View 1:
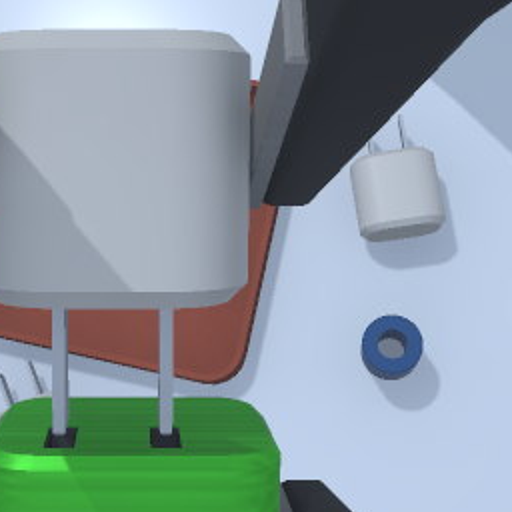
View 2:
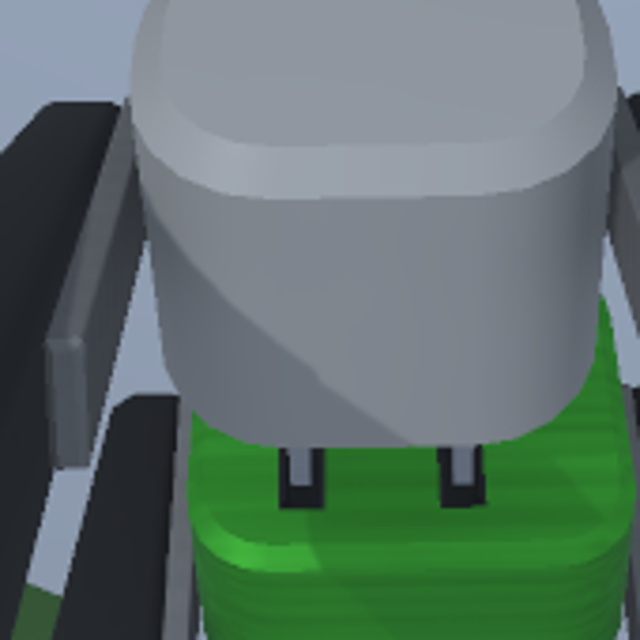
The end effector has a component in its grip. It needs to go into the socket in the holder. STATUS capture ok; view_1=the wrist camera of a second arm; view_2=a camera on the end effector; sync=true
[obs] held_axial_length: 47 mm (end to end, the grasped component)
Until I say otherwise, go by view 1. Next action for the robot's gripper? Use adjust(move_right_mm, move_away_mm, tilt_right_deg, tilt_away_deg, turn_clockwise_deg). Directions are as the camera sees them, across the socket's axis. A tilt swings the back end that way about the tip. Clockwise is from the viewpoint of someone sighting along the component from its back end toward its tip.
adjust(0.0, 0.0, 0, 0, 0)
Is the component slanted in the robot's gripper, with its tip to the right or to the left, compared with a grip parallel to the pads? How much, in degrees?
0.0°
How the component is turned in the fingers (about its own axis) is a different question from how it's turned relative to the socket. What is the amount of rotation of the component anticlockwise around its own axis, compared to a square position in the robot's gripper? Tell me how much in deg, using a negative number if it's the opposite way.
0.0
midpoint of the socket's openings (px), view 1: (113, 437)
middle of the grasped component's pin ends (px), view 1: (113, 428)
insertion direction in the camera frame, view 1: [0.00, 0.99, 0.12]
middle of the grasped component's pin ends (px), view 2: (381, 451)
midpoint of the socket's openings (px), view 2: (381, 459)
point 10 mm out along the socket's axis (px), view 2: (379, 383)
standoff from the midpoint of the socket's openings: 0.1 cm
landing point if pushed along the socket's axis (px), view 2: (381, 459)
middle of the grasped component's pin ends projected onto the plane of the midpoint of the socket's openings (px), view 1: (113, 437)
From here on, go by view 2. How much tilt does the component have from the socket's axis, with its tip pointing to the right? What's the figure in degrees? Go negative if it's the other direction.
0.0
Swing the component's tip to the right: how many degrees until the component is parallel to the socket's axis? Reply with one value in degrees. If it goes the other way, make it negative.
0.0
